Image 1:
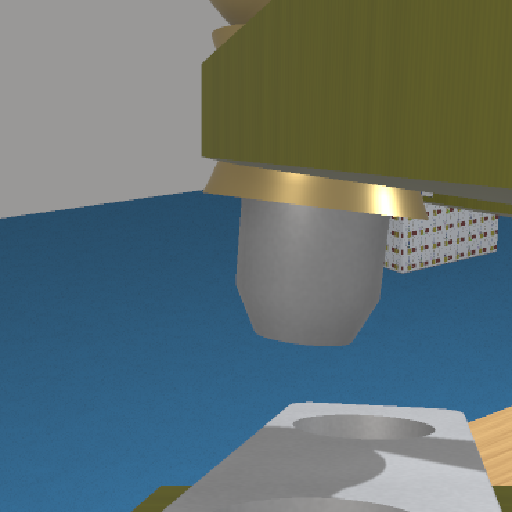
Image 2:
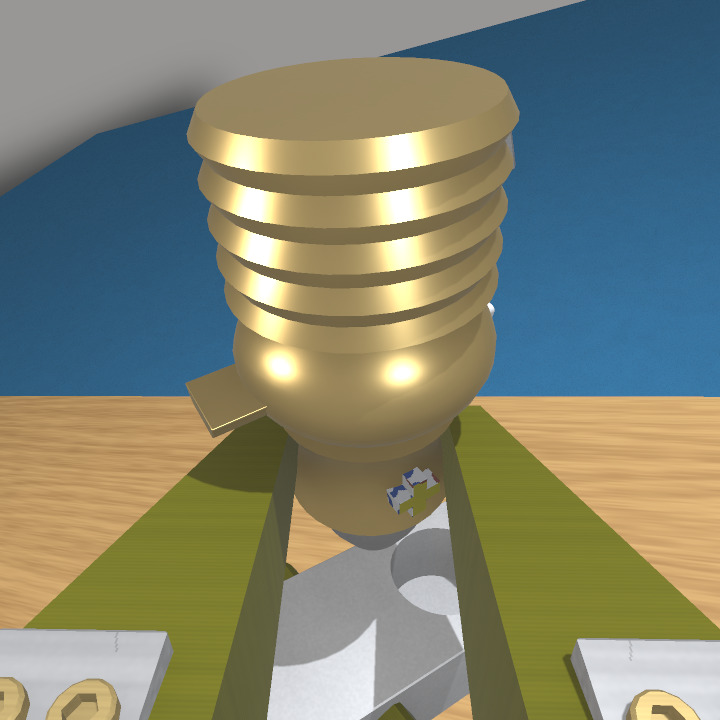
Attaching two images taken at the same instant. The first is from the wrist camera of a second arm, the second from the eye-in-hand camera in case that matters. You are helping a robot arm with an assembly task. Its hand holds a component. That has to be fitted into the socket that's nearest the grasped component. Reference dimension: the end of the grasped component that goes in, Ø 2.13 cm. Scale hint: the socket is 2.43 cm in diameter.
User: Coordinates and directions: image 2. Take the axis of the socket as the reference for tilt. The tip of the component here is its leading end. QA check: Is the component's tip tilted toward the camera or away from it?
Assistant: The tip is tilted 8° away from the camera.
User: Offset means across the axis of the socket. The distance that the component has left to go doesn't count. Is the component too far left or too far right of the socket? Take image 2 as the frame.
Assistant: left
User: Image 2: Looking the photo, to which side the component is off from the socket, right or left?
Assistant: Left
